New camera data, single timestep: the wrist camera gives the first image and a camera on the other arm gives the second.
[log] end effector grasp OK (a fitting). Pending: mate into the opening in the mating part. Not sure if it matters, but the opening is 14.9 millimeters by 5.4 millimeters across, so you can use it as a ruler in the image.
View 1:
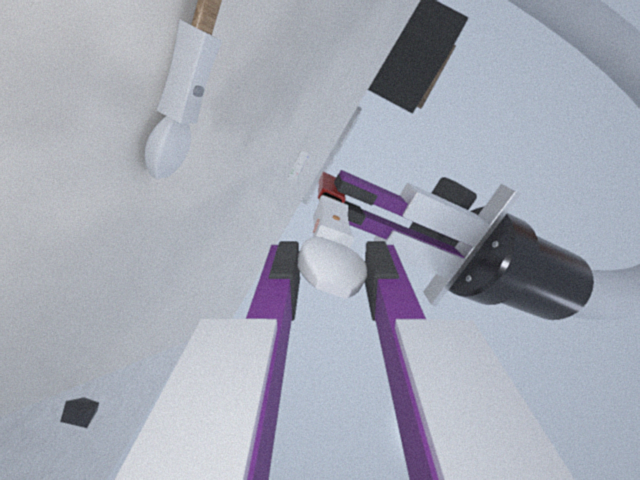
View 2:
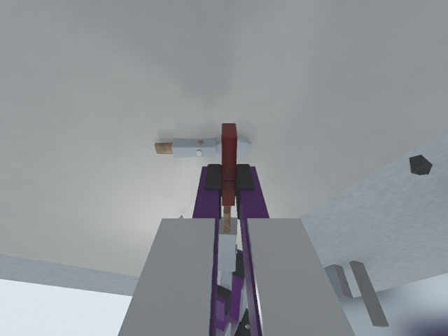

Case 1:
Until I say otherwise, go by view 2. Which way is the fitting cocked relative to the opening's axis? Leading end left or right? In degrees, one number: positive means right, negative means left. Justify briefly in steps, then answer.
Leading end at (227, 206)
50 mm back along its center line: (226, 251)
If it were straight, that would be at (226, 251)
The difference has a component of 0.0 px right
At about 1.22 px/mm, that's 0.0 / 1.22 = 0.0 mm
Its rear end leans asin(0.0 / 50) = 0° that way
So: 0

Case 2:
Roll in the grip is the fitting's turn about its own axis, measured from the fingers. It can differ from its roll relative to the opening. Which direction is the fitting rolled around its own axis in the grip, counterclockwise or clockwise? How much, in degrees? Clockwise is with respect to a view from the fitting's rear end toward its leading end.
22° clockwise

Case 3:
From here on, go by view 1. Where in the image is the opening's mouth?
(331, 198)

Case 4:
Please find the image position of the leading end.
(329, 201)

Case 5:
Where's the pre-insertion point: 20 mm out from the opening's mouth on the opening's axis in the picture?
(332, 208)

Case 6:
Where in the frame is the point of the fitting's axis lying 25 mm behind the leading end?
(330, 215)

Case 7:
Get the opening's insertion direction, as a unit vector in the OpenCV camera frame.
[0.01, -0.42, 0.91]

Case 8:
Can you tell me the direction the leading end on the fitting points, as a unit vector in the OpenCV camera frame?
[0.01, -0.42, 0.91]

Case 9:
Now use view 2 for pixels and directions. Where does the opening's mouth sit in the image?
(228, 196)

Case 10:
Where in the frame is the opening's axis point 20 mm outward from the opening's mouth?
(227, 218)

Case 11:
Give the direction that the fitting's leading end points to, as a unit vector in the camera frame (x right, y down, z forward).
[0.00, -0.82, -0.57]

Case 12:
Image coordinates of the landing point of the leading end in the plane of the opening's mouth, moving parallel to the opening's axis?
(227, 195)

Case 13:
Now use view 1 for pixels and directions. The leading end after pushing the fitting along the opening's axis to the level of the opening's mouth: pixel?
(329, 196)

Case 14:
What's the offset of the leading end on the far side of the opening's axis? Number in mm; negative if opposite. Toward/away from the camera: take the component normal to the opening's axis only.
-1.3

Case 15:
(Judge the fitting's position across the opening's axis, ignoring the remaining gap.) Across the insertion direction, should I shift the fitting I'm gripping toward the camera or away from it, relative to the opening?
I should shift it away from the camera.
